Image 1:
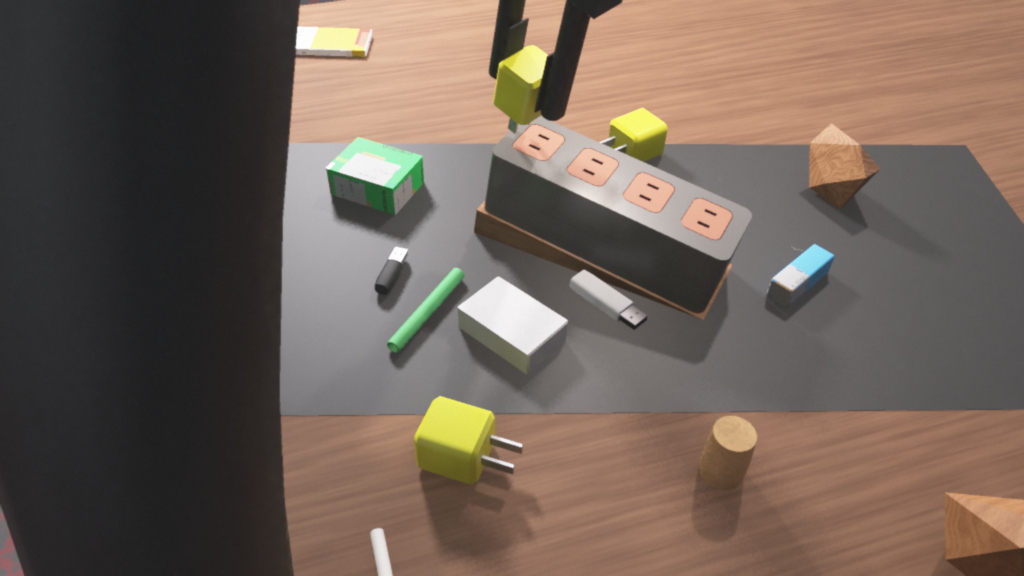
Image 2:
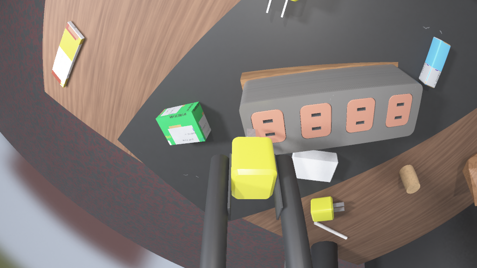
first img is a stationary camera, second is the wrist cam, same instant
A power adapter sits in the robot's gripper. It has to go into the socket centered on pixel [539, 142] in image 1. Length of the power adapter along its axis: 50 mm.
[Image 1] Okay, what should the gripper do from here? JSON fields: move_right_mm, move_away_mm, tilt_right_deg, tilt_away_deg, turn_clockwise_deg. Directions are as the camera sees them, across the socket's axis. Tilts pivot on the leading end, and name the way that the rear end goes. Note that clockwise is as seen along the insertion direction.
{"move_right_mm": 14.2, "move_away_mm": -4.5, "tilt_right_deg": -1, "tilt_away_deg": 7, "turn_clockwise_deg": -14}

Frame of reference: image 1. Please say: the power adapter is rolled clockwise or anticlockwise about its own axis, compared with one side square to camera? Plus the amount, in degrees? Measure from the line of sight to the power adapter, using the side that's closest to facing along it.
35.5° clockwise
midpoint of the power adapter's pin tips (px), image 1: (518, 126)
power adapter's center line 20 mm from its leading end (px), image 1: (523, 102)
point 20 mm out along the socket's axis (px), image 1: (544, 116)
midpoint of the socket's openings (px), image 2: (269, 128)
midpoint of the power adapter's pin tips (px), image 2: (250, 135)
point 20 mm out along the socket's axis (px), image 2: (269, 143)
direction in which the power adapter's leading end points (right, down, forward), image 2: [0.00, -0.65, 0.76]
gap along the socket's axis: 5.4 mm
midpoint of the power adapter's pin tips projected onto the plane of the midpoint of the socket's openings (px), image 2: (250, 131)
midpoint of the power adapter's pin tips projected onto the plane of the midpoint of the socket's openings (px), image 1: (517, 133)

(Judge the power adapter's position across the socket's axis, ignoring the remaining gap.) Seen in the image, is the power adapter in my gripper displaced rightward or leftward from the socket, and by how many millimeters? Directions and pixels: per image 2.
Leftward, 14.4 mm
